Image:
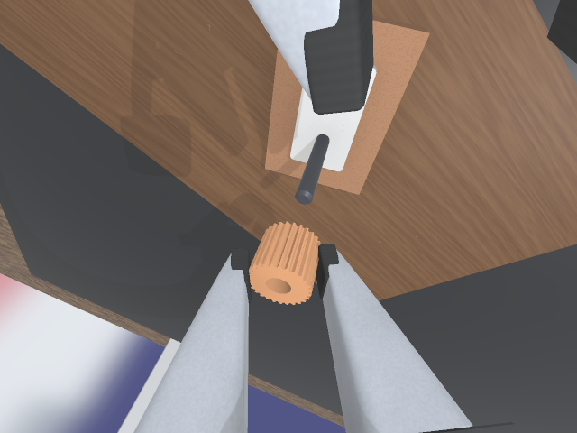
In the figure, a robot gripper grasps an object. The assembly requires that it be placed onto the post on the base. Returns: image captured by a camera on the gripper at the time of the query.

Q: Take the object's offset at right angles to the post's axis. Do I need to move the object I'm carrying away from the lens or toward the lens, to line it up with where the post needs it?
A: I need to move it toward the lens.

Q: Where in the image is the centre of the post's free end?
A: (303, 199)

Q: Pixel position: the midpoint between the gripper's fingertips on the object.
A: (283, 258)

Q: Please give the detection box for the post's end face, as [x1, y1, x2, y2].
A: [297, 195, 308, 204]

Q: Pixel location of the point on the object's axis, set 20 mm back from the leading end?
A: (280, 280)

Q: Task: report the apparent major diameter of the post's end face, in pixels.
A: 12 px

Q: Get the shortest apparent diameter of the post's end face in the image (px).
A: 9 px

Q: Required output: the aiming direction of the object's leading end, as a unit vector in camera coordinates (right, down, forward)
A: [0.24, -0.66, 0.71]

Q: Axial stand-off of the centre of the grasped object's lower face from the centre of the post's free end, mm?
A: 21.4 mm

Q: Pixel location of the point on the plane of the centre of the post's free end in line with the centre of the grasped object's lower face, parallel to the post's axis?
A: (302, 212)

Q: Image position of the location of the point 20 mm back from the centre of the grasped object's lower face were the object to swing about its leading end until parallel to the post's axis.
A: (280, 280)
